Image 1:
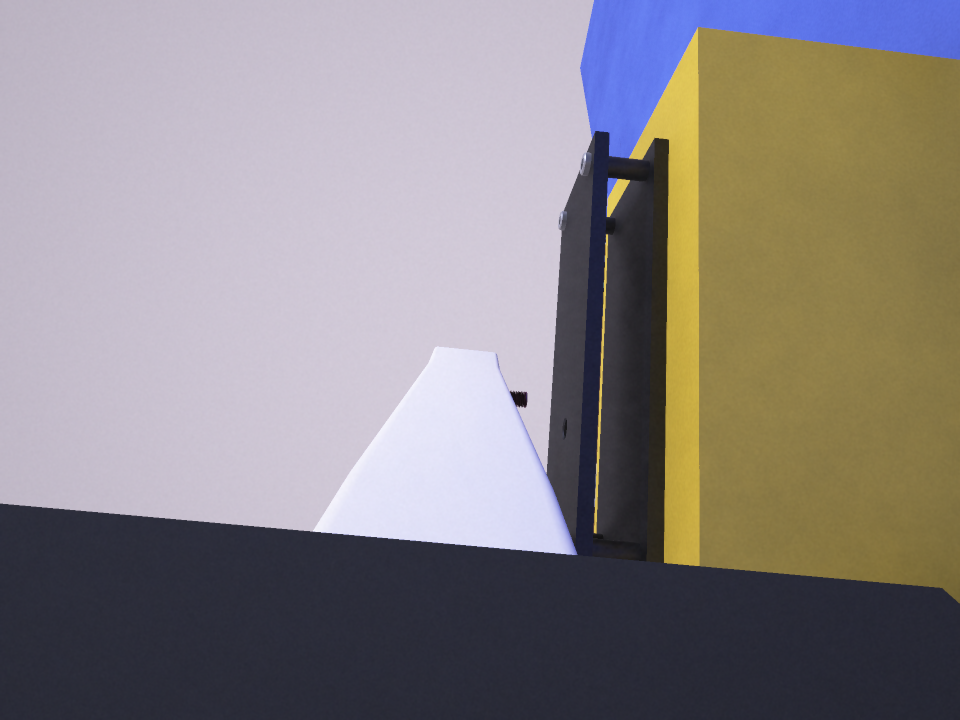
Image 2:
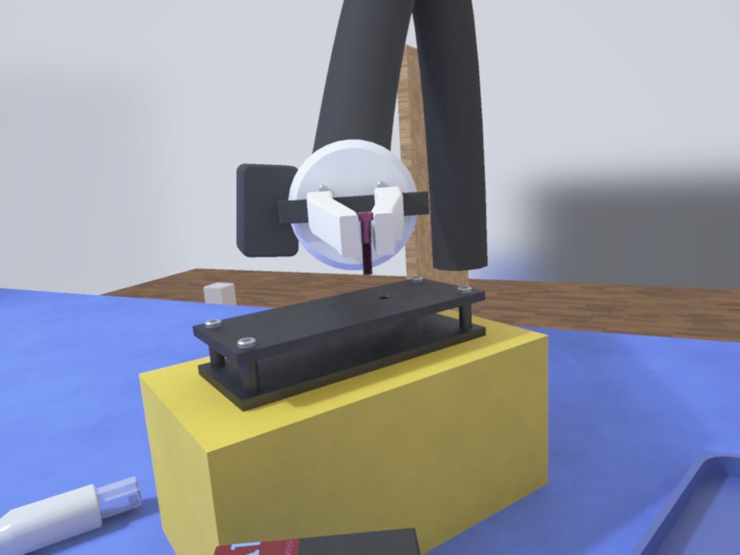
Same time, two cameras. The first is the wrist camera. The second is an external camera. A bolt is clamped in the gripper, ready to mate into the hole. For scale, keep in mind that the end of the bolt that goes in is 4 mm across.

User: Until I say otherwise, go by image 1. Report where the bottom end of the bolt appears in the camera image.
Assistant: (526, 399)
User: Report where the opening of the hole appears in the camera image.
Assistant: (564, 428)
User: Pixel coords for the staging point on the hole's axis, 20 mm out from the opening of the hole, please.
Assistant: (480, 420)
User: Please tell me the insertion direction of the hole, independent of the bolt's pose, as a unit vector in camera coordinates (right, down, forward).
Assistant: [0.99, 0.10, 0.04]
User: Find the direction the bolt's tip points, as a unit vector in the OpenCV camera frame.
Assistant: [1.00, 0.07, 0.06]
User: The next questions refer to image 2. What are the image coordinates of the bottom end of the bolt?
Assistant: (367, 274)
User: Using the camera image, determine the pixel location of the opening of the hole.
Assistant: (384, 297)
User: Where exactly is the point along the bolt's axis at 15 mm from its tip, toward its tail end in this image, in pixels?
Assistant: (366, 234)
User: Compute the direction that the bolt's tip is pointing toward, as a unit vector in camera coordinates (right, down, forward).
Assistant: [0.04, 0.99, 0.17]
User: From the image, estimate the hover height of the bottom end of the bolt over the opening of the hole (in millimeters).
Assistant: 9.8
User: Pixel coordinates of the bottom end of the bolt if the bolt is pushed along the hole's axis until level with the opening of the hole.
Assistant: (369, 299)
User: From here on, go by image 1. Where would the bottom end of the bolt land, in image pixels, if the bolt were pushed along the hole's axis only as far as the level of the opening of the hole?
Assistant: (567, 403)
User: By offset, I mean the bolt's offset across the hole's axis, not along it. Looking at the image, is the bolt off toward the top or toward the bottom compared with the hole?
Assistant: It's off toward the top of the image.
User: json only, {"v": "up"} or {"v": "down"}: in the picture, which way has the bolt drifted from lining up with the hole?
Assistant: {"v": "up"}
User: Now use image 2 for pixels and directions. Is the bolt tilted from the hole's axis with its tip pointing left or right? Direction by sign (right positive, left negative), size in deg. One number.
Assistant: -1
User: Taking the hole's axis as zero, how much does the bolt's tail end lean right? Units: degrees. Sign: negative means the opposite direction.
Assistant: 1
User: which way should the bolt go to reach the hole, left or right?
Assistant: right
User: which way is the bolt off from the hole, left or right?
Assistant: left
